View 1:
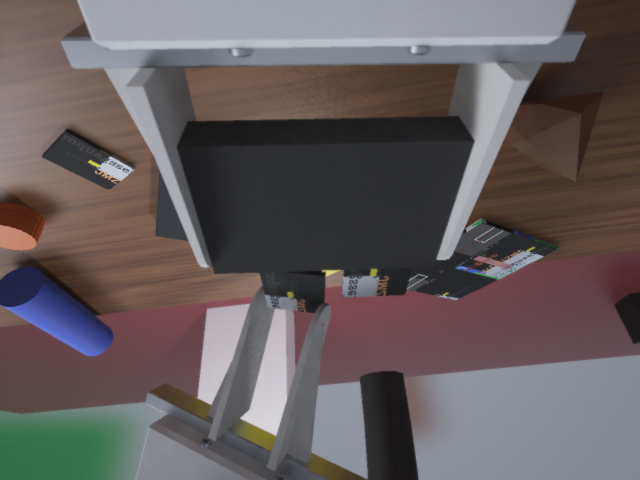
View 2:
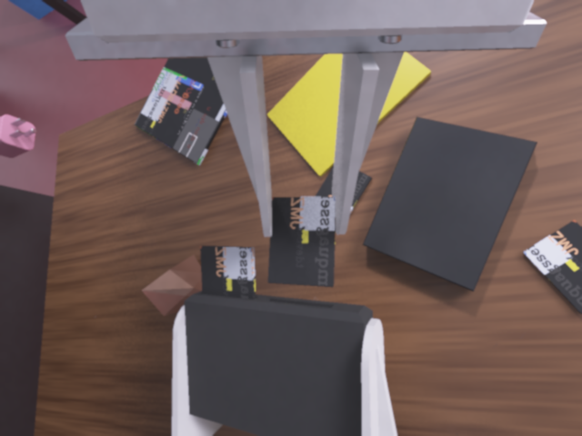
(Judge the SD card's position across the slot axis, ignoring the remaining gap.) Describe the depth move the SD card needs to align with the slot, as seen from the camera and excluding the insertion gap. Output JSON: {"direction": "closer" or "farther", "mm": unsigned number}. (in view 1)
{"direction": "closer", "mm": 1.9}
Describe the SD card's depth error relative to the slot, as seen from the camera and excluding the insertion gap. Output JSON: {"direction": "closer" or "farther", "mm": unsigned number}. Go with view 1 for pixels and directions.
{"direction": "farther", "mm": 1.9}
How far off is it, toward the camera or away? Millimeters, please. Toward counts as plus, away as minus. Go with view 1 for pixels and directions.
-1.9 mm
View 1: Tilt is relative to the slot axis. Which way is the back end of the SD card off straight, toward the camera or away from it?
Away from the camera, by 10°.
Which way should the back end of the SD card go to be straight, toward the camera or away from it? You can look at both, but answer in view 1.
Toward the camera, by 10°.
